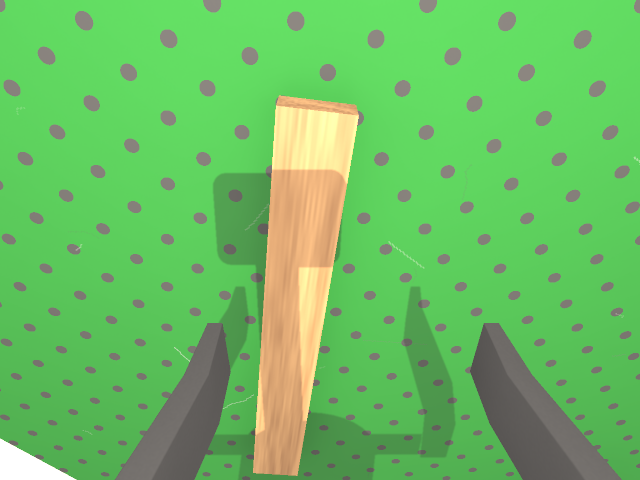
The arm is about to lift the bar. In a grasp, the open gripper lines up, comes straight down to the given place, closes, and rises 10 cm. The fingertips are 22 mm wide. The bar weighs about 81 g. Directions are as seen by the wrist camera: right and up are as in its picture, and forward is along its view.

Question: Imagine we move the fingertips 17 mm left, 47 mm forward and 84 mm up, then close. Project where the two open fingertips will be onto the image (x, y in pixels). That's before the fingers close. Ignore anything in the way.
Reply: (211, 119) and (395, 119)

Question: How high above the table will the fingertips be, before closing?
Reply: 6 mm

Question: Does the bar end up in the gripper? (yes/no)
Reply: yes

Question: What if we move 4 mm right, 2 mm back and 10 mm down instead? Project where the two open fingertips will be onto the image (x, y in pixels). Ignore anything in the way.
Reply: (237, 383) and (490, 382)

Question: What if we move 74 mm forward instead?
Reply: (260, 309) and (419, 309)

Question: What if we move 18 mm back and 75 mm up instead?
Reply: (212, 84) and (500, 84)

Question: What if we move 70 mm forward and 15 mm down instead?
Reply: (259, 343) and (421, 343)
